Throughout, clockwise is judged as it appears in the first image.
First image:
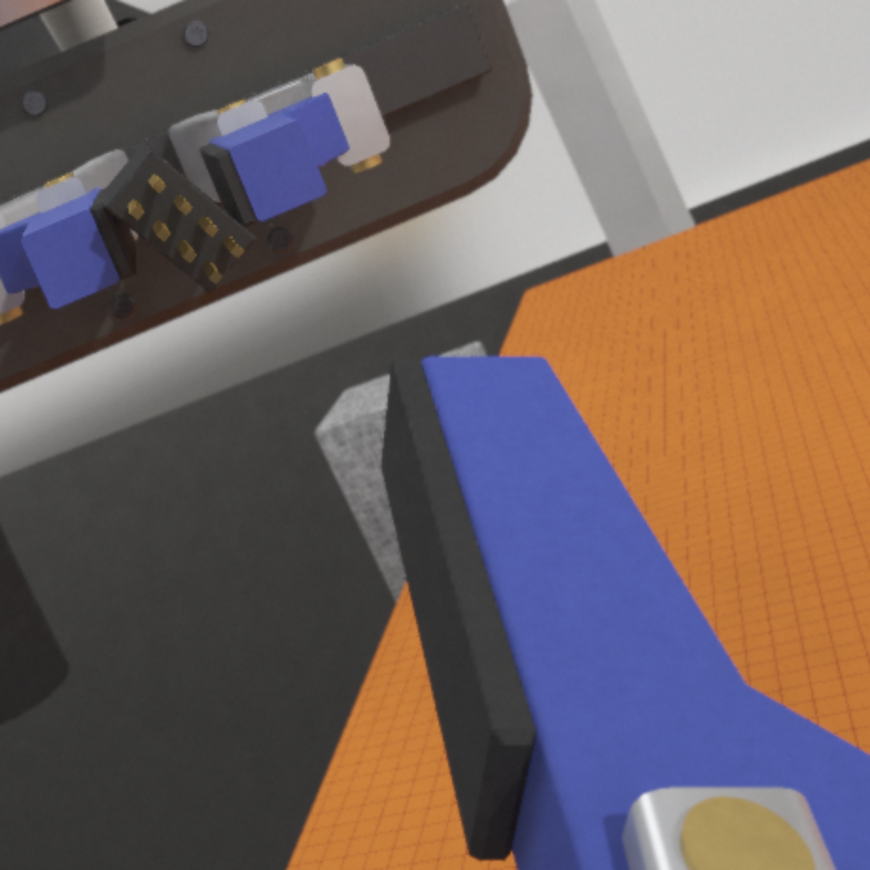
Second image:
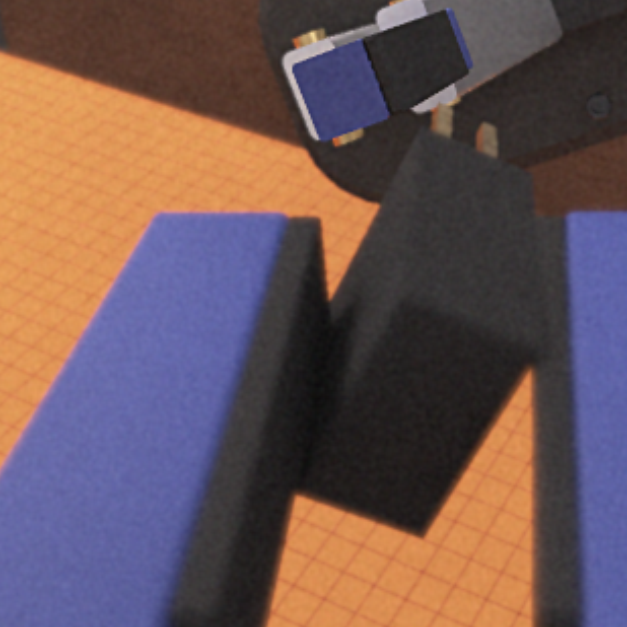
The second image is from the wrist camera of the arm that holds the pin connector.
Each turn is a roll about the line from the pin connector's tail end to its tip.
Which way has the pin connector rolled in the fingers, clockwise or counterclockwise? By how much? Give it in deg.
Counterclockwise, 27°
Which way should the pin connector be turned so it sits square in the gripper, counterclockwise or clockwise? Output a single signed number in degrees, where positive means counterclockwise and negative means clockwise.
-27
